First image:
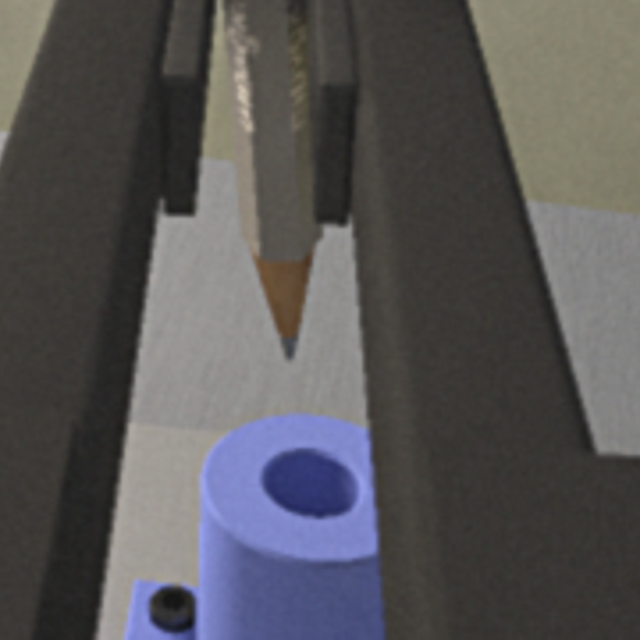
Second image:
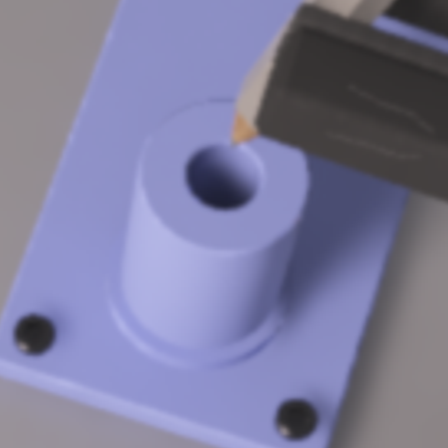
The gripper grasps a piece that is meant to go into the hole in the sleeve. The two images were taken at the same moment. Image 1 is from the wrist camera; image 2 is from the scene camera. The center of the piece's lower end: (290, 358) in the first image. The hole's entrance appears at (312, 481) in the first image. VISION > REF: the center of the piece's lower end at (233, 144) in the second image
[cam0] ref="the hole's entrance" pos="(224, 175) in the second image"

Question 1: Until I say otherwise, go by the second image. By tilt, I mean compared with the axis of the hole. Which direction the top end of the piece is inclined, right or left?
It is inclined to the right.
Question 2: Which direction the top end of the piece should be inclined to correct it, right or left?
It should be inclined to the left.
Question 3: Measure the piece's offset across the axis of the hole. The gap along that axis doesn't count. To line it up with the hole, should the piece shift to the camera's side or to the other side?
the other side
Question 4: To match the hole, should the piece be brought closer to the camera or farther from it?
Farther
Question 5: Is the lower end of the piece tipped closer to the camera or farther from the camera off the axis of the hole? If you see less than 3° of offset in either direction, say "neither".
farther
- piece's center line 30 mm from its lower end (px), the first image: (273, 104)
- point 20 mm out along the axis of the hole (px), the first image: (320, 303)
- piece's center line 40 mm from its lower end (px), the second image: (327, 24)
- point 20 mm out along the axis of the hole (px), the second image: (241, 102)
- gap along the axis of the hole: 13.9 mm
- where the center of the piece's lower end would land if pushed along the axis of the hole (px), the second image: (221, 194)
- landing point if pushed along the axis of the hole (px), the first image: (285, 481)
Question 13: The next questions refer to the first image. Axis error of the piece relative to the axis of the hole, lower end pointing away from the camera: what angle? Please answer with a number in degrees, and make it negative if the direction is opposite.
10.8
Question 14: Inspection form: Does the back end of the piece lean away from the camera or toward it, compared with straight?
The back end leans 10.8° toward the camera.
